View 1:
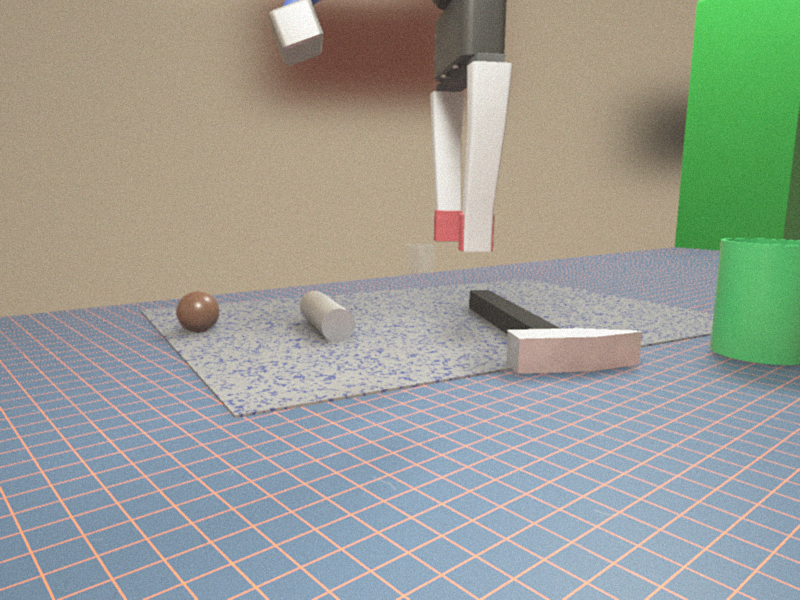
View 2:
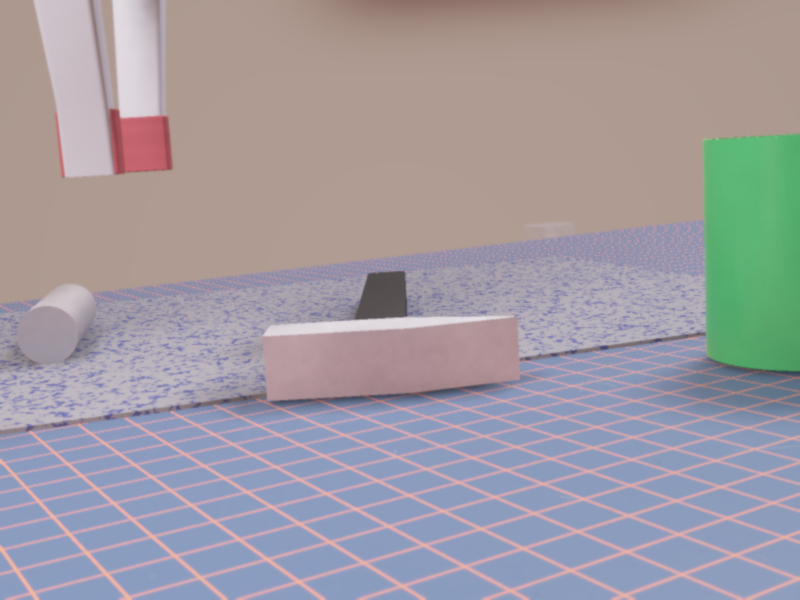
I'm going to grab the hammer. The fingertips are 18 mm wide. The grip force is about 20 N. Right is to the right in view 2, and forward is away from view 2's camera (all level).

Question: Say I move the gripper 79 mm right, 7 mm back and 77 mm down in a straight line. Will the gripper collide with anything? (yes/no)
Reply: yes
